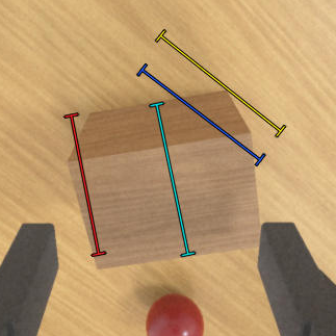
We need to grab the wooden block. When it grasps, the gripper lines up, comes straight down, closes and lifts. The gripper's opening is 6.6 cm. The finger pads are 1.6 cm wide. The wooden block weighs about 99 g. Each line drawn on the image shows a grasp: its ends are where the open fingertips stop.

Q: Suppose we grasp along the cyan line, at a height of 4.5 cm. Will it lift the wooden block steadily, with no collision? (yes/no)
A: yes
